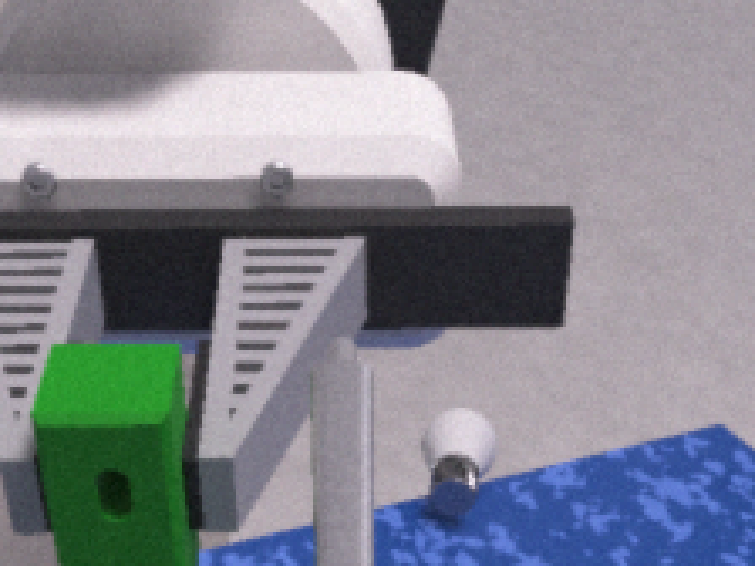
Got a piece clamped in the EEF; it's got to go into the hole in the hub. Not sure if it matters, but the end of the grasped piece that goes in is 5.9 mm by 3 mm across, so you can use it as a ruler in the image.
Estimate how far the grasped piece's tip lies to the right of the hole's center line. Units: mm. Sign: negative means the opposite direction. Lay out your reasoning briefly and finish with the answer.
Tip at [342, 362], hole at [114, 495]
Gap along the axis ≈ 10.0 mm
Pushed straight in, it lands at [341, 313]
Its miss has a component of 205.1 px to the right
Scale that way ≈ 9.53 px/mm
Offset = 205.1 / 9.53 = 21.5 mm
Answer: 21.5
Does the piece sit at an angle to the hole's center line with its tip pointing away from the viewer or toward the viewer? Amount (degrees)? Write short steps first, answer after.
If it were straight, the piece would be seen about 29° from end-on
It's seen about 33° from end-on
Its rear end leans 33 - 29 = 4° away from the viewer, so its tip points toward the viewer
Answer: toward, 4 degrees
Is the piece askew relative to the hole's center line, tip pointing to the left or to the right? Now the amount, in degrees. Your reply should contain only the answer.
left, 1 degree
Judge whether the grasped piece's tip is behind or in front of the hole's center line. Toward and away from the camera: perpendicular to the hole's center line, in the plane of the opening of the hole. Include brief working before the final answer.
Tip at [342, 362], hole at [114, 495]
Gap along the axis ≈ 10.0 mm
Pushed straight in, it lands at [341, 313]
Its miss has a component of 209.6 px toward the viewer
Scale that way ≈ 8.18 px/mm
Offset = 209.6 / 8.18 = 25.6 mm
Answer: in front
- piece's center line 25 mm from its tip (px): [344, 531]
